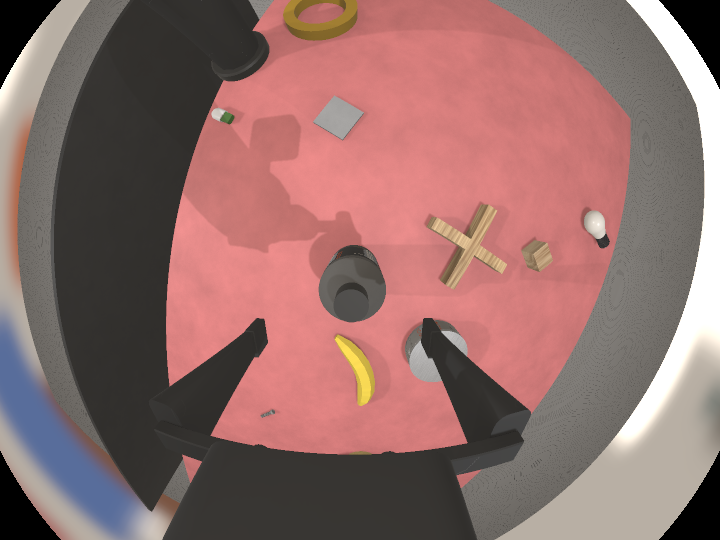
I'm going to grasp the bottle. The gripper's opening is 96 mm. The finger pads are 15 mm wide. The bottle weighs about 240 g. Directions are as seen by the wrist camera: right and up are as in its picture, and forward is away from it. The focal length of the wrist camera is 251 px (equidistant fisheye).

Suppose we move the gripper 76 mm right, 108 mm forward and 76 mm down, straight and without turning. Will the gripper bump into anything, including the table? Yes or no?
No

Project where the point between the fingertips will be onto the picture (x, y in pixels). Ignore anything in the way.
[419, 373]

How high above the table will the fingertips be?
95 mm

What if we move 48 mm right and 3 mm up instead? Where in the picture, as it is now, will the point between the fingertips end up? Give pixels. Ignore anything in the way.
[422, 327]

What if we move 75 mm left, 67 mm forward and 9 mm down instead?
[266, 321]

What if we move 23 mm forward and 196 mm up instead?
[347, 81]

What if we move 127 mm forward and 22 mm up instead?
[350, 284]

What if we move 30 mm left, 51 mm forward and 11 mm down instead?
[310, 330]

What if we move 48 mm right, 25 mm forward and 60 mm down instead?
[409, 397]

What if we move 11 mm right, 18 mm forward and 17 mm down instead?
[360, 350]

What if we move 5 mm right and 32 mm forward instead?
[352, 322]
